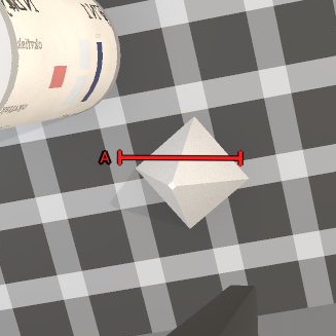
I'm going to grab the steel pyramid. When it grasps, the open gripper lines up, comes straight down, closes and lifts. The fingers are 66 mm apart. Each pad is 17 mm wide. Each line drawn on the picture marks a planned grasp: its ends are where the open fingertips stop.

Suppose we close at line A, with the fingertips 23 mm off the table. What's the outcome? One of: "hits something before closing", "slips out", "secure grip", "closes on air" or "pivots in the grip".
slips out
